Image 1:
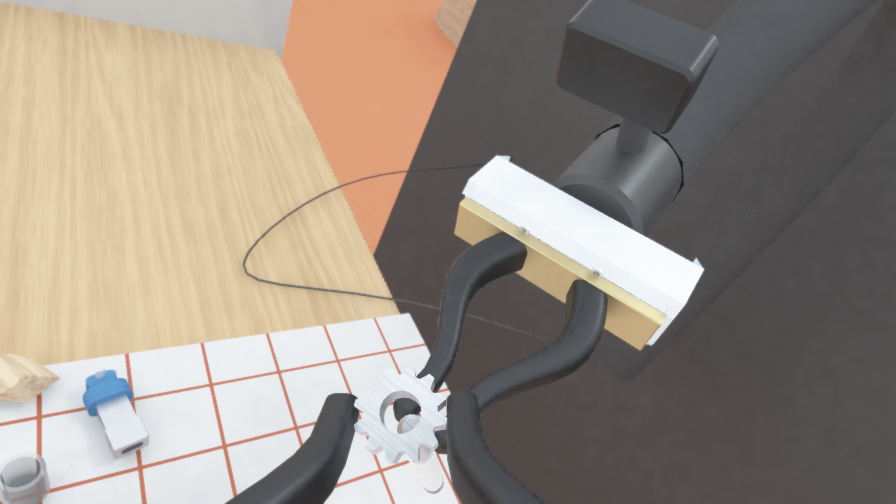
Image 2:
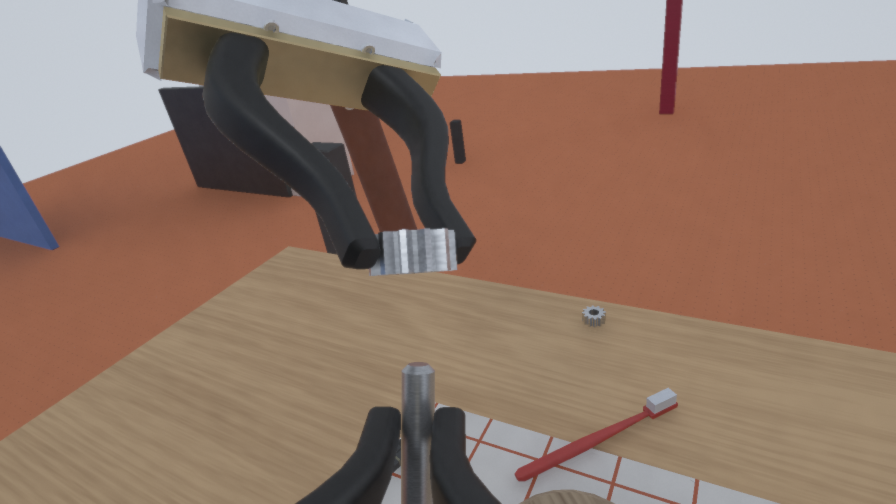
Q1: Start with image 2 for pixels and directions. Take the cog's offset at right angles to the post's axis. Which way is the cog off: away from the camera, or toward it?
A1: away
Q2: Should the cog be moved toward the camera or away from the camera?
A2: toward the camera
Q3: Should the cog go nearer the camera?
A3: Yes
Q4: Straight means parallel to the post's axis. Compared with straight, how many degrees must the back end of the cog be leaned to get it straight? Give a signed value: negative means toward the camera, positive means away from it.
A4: -3°
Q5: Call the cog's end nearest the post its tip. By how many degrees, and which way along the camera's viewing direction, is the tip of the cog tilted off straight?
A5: 3° toward the camera
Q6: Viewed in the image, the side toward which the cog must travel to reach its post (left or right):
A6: Right
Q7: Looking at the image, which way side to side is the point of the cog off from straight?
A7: Right
